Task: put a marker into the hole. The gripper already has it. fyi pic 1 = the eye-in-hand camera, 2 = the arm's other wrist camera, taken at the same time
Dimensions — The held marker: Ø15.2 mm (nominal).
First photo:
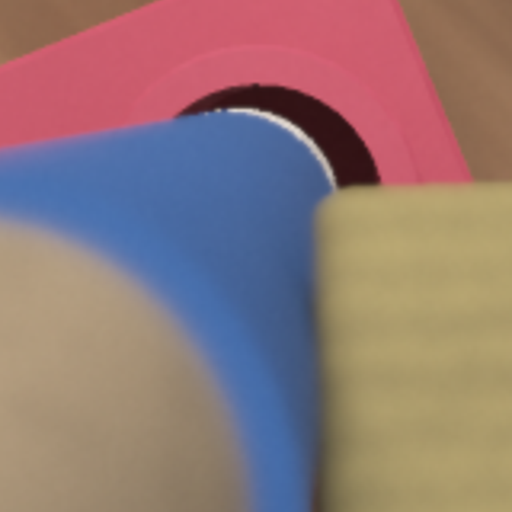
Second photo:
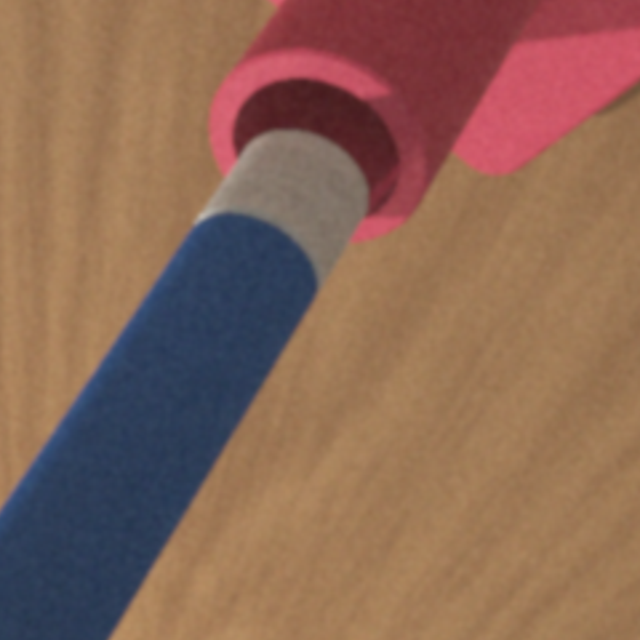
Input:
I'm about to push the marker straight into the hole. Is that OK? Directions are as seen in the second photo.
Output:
Yes. It's lined up and straight, so guide it straight in.
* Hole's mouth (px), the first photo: (258, 212)
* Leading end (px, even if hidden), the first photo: (239, 210)
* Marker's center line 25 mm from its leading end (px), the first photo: (215, 236)
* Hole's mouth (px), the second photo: (312, 155)
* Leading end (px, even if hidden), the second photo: (305, 182)
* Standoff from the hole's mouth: 3 mm
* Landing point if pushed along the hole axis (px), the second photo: (316, 165)
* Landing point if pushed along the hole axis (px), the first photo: (241, 208)
